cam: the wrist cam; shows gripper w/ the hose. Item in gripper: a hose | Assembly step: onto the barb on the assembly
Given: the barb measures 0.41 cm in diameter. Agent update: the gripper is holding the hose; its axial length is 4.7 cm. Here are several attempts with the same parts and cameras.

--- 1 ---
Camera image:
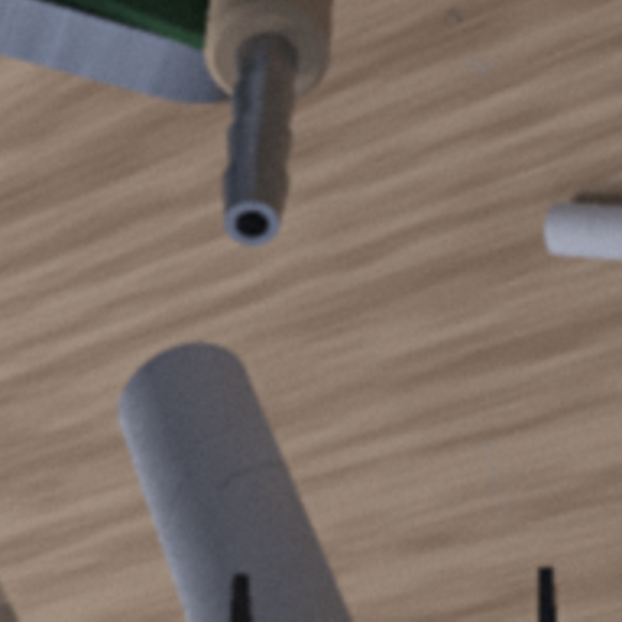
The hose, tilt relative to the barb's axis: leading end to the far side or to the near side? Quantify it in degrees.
far side, 4°

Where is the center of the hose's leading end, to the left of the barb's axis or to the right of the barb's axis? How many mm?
left, 2.8 mm

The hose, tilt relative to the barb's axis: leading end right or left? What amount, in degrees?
left, 19°
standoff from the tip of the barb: 11.1 mm

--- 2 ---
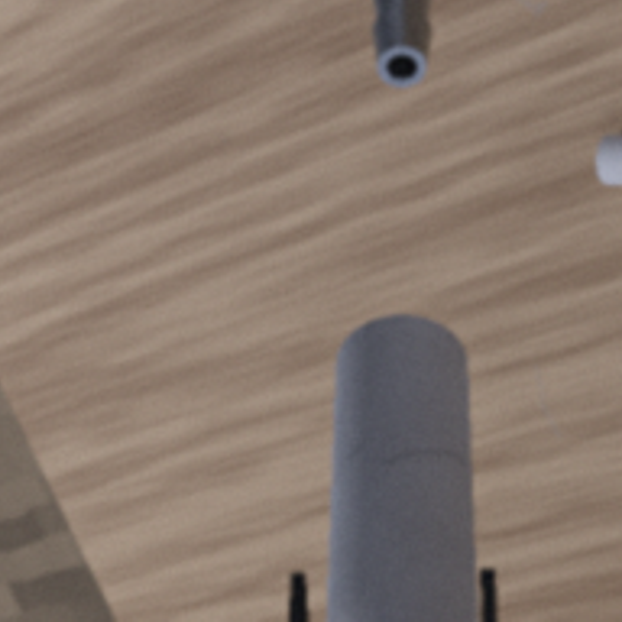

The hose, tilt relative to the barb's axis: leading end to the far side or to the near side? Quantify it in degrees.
0°

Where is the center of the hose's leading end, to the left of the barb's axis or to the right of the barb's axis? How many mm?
0.0 mm

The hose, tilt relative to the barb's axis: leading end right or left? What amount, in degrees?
0°
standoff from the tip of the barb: 26.7 mm

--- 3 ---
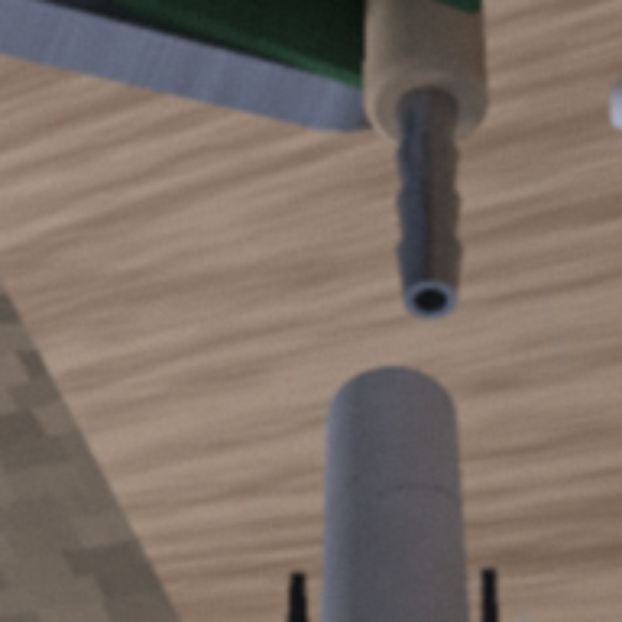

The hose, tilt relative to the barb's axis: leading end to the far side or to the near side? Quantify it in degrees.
far side, 14°

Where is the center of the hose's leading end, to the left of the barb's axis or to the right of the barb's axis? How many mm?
left, 2.2 mm

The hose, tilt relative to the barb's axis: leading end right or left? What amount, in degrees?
left, 1°
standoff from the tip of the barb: 10.4 mm

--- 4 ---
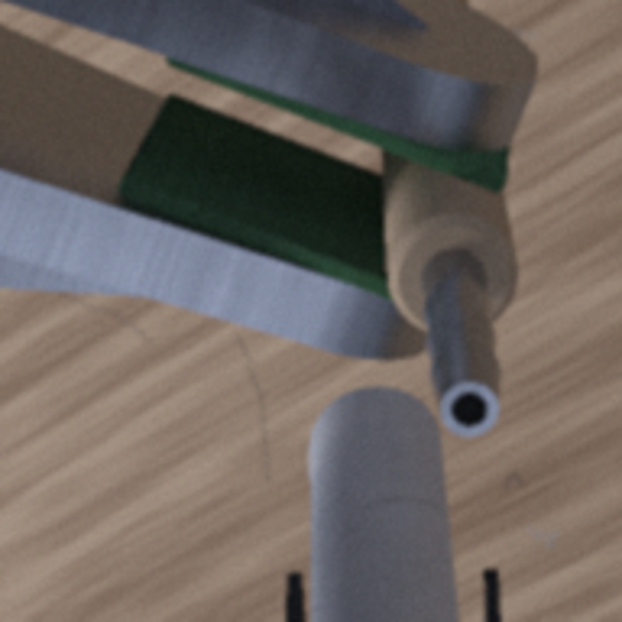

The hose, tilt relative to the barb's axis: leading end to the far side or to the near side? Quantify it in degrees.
near side, 5°

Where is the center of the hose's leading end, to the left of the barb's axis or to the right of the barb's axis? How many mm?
left, 5.2 mm

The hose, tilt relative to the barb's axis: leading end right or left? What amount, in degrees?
0°
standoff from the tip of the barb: 0.4 mm

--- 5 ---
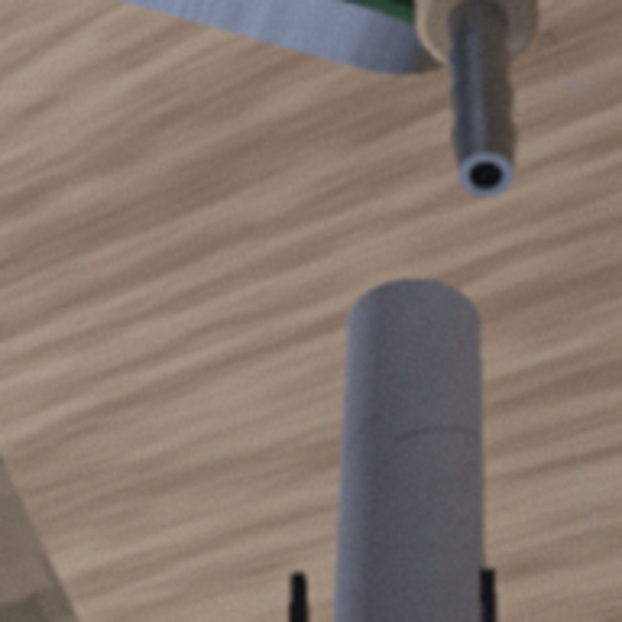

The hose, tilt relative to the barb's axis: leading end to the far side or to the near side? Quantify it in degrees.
near side, 8°

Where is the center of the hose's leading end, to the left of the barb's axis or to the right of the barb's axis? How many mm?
left, 4.3 mm

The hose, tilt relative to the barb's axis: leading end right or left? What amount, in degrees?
right, 1°
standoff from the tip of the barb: 12.6 mm

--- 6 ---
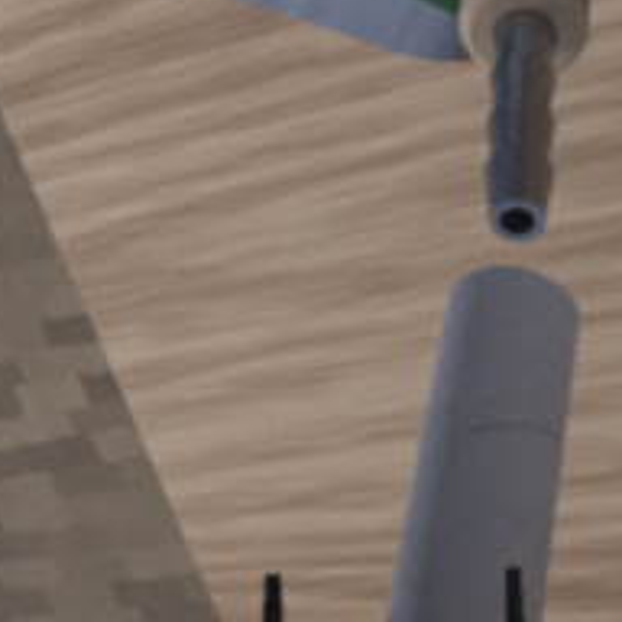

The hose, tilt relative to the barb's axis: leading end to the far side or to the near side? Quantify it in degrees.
near side, 4°

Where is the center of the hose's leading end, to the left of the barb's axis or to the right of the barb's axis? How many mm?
0.0 mm

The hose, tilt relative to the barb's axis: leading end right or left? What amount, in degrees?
right, 5°
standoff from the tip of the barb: 6.5 mm

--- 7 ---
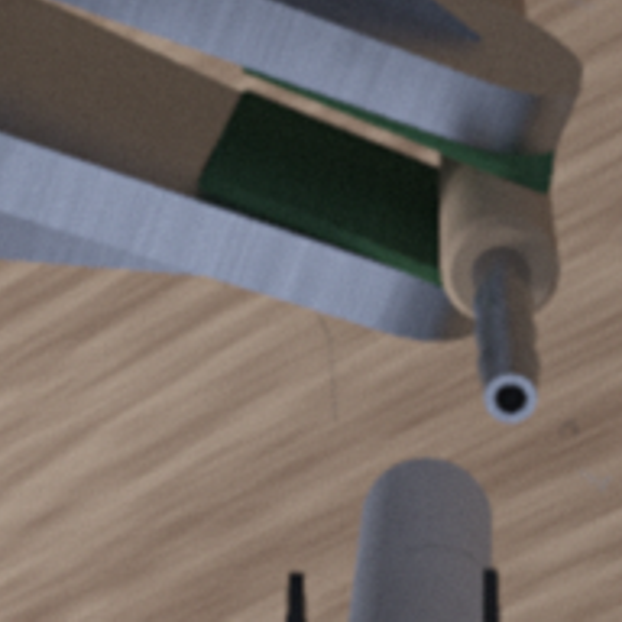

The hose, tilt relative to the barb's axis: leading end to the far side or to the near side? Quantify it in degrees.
far side, 6°

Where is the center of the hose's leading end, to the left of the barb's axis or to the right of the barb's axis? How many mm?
left, 5.1 mm

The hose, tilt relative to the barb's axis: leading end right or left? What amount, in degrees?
right, 2°
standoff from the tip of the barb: 13.9 mm
